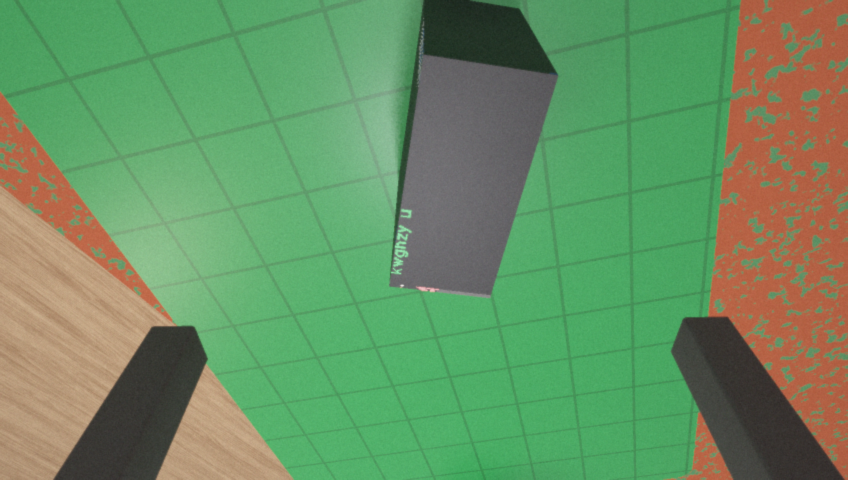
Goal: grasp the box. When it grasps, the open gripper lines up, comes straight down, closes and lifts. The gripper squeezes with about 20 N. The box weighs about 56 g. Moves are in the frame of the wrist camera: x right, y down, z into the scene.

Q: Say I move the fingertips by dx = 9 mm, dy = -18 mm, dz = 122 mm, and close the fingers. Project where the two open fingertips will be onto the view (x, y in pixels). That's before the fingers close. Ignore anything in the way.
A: (338, 248) and (562, 244)

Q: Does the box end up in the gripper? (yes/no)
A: no
